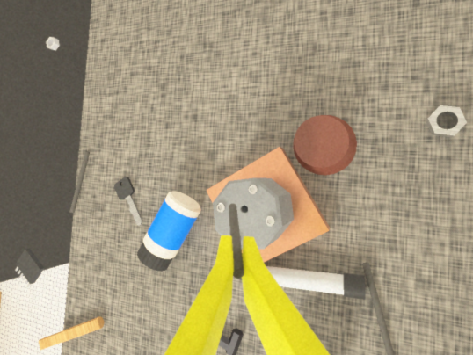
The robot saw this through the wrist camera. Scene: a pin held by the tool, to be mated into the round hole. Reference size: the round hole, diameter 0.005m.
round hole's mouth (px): (244, 209)
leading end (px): (232, 206)
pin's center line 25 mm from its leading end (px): (234, 225)
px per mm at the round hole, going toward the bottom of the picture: 1.5
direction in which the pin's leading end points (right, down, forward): [0.04, -0.23, 0.97]
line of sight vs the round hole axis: 18°
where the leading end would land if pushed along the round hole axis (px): (247, 203)

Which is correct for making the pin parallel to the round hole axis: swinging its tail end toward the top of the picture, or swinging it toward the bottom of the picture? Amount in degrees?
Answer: 23° up

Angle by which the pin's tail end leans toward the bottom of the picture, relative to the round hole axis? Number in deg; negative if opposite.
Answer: 23

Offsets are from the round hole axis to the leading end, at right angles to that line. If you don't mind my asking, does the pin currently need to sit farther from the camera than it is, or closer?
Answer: farther

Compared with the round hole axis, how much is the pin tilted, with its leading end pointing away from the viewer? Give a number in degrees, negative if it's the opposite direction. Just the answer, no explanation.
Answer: 16

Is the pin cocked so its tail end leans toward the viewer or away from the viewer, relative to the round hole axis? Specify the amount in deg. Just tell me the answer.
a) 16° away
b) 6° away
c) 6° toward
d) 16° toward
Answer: d
